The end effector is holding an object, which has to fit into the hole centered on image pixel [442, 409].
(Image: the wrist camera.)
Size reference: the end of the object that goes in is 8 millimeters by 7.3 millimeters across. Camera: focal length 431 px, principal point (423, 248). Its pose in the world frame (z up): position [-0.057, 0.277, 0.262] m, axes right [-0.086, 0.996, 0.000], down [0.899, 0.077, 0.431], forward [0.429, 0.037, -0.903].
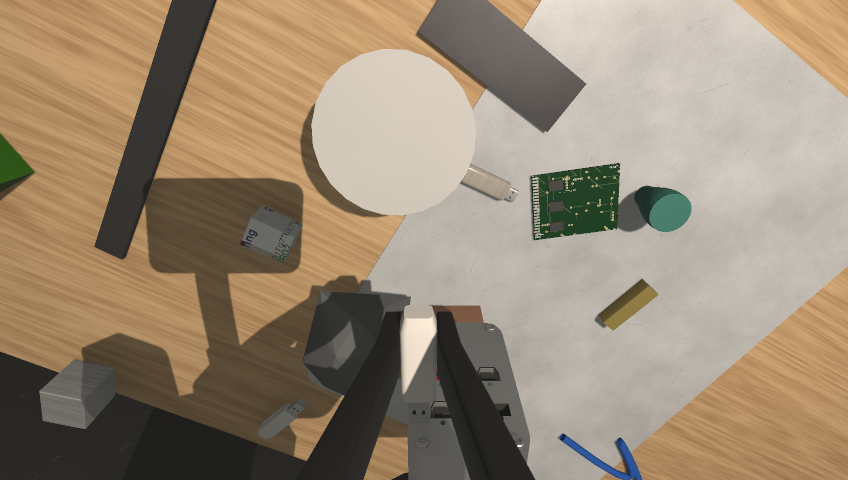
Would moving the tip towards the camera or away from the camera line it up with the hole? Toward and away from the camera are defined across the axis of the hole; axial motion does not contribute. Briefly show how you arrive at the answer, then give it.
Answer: Tip at (419, 415), hole at (442, 409)
Gap along the axis ≈ 1.7 mm
Pushed straight in, it lands at (419, 419)
Its miss has a component of 10.0 px towards the camera
Scale that way ≈ 1.94 px/mm
Offset = 10.0 / 1.94 = 5.2 mm
=> Away
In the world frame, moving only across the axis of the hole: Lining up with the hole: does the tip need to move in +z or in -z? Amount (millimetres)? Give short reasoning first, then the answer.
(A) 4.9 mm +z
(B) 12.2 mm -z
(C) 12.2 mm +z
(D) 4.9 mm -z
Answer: Move right ≈ 9.3 mm, along [-0.09, 1.00, 0.02]
Move away from the camera ≈ 5.1 mm, along [0.00, 0.02, -1.00]
z: 9.3 × 0.02 + 5.1 × -1.0 = -4.9 mm
=> D
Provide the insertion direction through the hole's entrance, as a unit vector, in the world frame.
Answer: [1.00, 0.09, 0.00]
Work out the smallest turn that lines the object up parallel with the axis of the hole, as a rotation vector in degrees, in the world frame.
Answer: [0, 0, 0]
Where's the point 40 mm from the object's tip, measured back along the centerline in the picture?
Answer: (418, 332)
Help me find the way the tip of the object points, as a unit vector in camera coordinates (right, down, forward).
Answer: [0.00, 0.90, 0.43]
